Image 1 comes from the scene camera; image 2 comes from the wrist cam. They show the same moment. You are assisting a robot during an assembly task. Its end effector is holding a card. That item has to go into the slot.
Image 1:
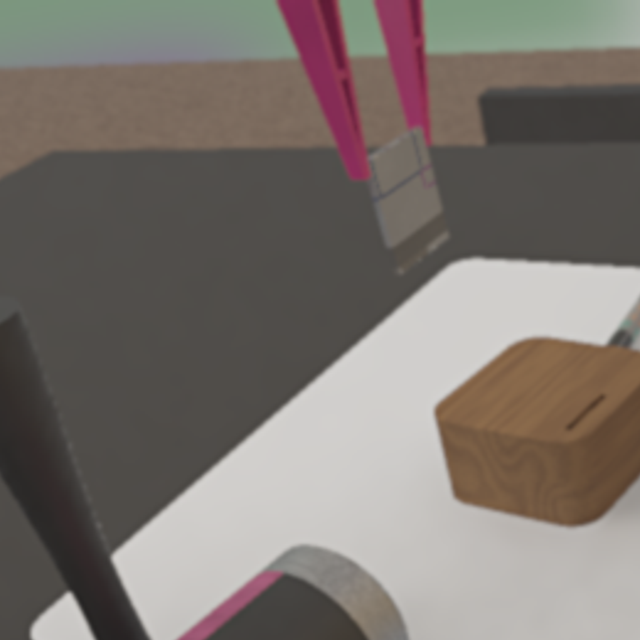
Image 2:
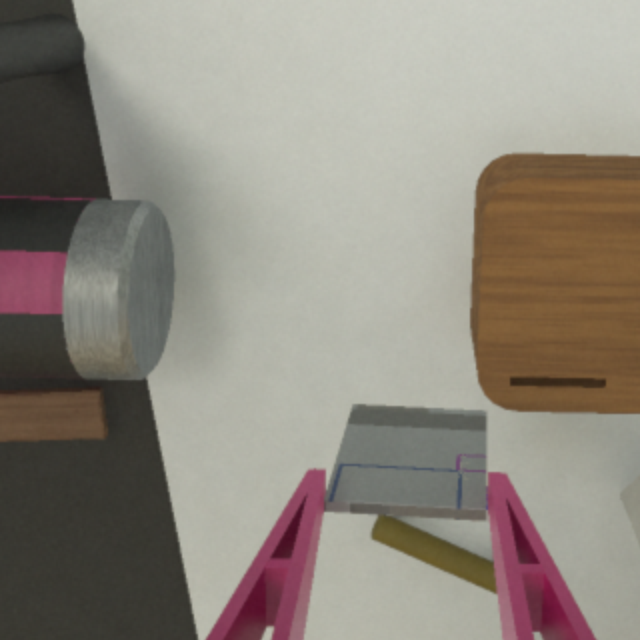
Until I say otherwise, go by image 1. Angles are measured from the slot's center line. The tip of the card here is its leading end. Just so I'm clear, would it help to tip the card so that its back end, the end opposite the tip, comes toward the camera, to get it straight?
No

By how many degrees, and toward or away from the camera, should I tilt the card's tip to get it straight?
3.1 degrees, toward the camera.

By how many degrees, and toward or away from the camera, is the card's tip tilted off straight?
3.1 degrees, away from the camera.

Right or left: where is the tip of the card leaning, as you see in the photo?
right

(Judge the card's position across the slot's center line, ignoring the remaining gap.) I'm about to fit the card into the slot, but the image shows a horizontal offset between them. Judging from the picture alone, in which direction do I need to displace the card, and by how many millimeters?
Right, 40.4 mm.

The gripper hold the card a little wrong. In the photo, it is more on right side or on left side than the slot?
Left side

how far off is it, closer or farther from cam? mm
closer, 14.5 mm
